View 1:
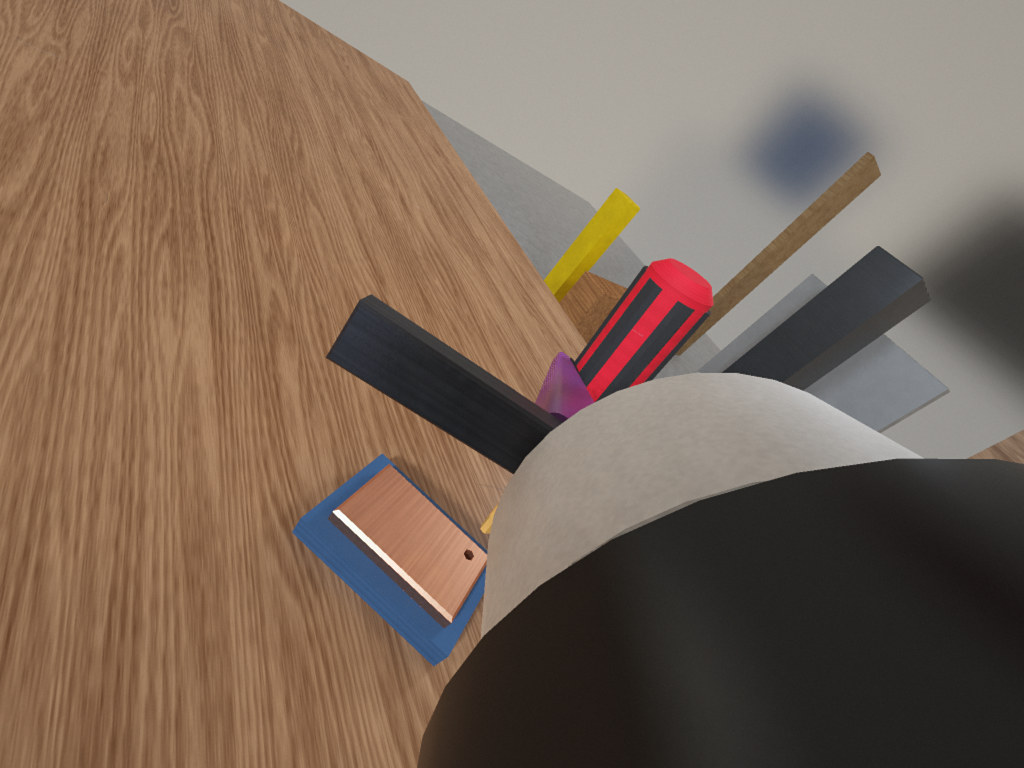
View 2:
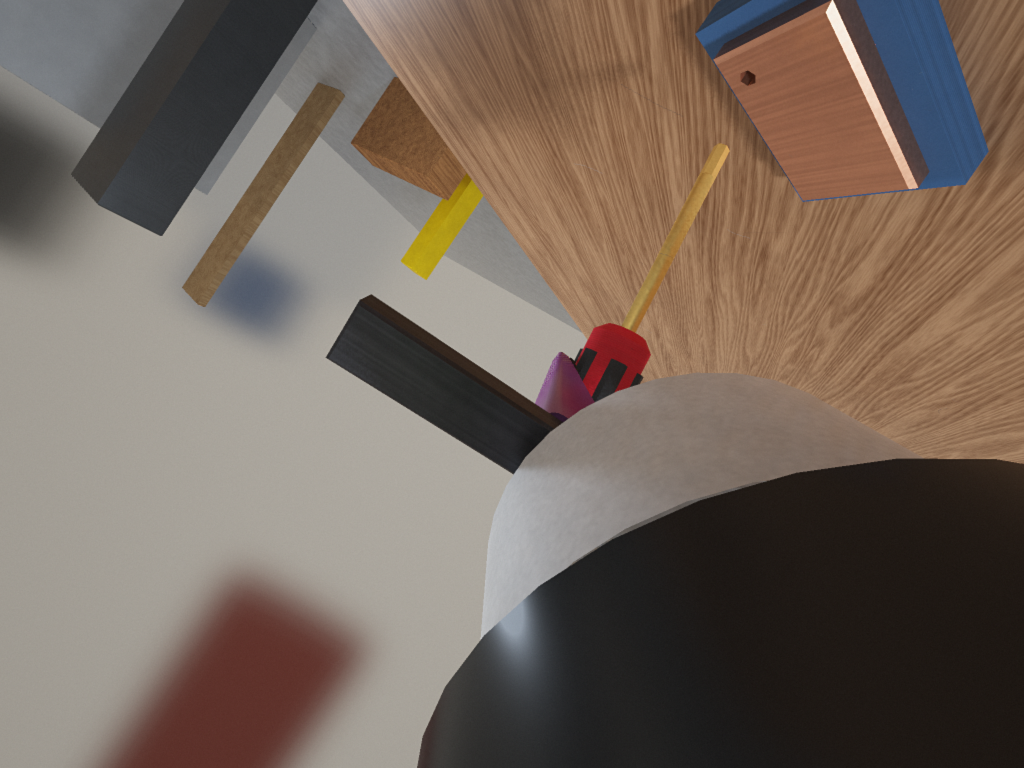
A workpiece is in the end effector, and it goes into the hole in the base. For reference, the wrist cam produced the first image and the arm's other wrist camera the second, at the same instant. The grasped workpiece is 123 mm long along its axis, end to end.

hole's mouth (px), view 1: (468,554)
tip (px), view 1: (485,529)
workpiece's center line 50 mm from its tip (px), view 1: (546,452)
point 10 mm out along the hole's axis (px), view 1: (480,544)
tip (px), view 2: (722,147)
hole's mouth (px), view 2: (747,78)
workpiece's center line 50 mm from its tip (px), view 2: (644,297)
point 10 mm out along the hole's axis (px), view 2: (728,106)
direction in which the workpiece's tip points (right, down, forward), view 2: [0.45, -0.89, -0.03]
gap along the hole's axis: 22.0 mm
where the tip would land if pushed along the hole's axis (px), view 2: (764,86)
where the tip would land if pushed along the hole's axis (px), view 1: (458,553)

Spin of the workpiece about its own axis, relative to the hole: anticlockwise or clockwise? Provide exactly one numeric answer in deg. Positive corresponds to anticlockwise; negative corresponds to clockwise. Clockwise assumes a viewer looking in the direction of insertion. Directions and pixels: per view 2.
16

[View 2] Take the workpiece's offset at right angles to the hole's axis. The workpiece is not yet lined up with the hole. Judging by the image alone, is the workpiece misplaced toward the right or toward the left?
Toward the right

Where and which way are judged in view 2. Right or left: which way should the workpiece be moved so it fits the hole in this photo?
left

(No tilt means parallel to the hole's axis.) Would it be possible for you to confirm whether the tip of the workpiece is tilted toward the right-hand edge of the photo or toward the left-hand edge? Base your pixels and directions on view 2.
It is tilted toward the left-hand edge.

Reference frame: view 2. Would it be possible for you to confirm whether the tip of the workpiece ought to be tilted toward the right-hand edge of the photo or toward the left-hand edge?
It ought to be tilted toward the right-hand edge.

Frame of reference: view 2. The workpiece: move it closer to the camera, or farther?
Farther

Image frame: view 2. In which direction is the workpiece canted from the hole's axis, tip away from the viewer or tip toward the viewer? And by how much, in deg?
toward, 1°

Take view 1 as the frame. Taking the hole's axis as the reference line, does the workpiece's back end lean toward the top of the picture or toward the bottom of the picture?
up

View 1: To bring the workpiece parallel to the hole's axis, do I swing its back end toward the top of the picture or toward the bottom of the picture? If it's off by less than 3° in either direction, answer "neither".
down
